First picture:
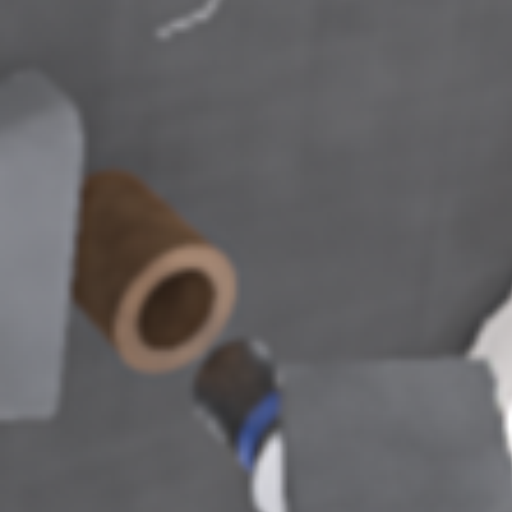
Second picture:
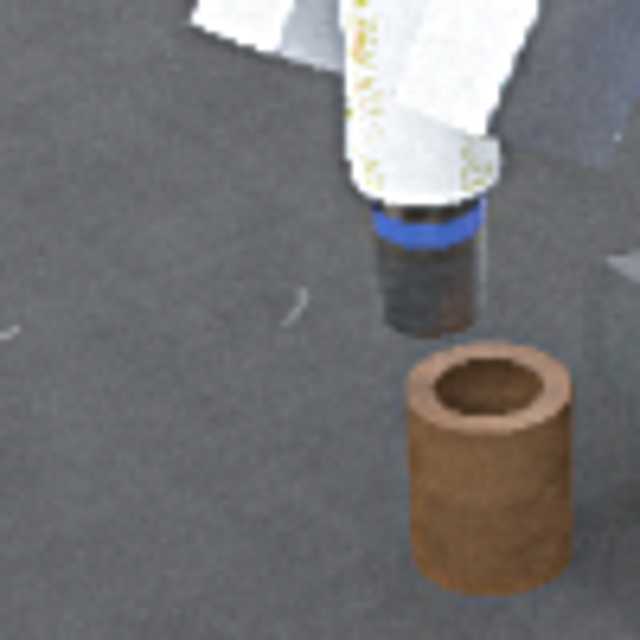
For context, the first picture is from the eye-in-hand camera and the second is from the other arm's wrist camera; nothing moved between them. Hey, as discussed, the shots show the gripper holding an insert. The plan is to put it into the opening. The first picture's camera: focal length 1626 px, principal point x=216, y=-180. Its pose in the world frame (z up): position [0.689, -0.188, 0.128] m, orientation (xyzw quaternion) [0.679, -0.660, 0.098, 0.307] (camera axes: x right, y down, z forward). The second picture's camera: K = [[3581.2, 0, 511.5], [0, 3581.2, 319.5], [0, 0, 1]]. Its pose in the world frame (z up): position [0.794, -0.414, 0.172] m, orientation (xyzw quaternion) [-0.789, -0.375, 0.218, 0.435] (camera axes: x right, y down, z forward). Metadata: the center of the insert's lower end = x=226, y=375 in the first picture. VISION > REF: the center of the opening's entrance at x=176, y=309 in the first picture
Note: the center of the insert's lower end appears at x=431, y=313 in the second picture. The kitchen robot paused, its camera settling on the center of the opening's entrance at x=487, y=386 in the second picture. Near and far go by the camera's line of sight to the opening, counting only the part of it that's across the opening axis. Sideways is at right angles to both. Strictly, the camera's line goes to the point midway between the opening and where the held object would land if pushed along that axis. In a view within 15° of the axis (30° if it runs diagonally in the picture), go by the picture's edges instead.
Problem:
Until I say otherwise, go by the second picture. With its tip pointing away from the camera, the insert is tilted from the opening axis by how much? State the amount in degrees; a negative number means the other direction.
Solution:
0
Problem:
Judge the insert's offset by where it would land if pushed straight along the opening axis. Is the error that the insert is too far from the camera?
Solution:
Yes
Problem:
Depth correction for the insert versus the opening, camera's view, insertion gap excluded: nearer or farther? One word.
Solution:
nearer
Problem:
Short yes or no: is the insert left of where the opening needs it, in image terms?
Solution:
Yes
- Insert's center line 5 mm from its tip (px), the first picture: x=256, y=406
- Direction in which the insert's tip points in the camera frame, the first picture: [-0.54, -0.29, 0.79]
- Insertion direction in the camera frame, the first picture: [-0.54, -0.29, 0.79]
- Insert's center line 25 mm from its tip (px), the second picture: x=421, y=34
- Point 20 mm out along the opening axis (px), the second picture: x=482, y=170
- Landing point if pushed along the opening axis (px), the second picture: x=433, y=376
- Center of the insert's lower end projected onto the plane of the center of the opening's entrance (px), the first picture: x=193, y=341
